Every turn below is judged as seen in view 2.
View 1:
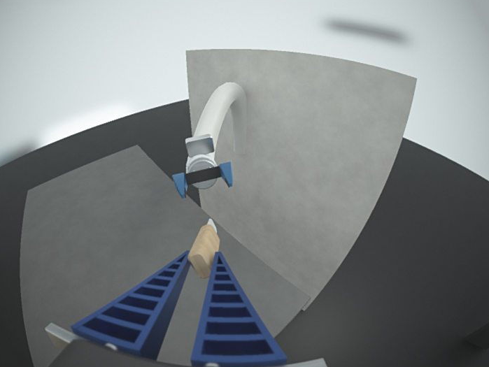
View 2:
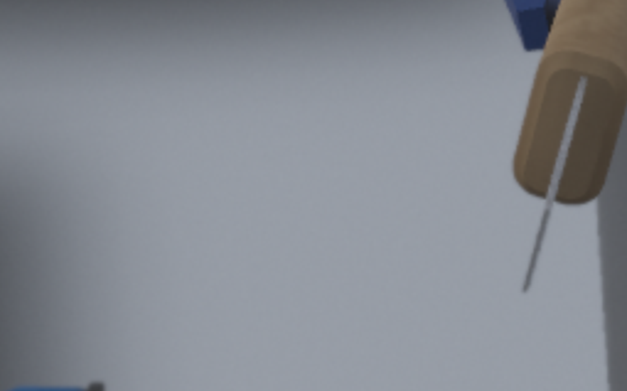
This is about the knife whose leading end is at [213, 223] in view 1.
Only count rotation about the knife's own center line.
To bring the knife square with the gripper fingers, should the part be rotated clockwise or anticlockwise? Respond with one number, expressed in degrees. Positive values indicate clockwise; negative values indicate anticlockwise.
-25.1

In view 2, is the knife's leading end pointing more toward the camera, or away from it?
Toward

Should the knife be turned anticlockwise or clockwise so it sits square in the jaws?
Anticlockwise

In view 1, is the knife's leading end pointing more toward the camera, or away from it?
Away
